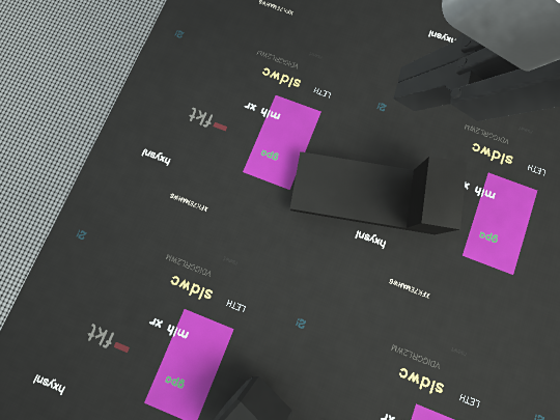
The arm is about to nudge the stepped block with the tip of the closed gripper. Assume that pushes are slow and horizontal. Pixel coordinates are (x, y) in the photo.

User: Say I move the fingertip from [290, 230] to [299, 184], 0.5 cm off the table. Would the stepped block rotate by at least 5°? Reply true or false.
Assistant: true
